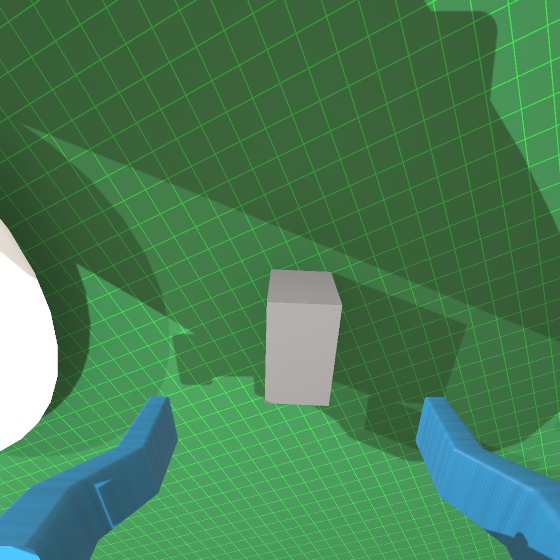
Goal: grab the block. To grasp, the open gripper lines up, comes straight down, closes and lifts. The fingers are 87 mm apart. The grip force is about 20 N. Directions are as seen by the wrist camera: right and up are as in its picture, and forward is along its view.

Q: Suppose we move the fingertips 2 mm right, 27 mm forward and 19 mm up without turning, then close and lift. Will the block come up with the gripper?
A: Yes.

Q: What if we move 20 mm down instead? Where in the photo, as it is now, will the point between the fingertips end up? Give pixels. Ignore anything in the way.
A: (294, 477)
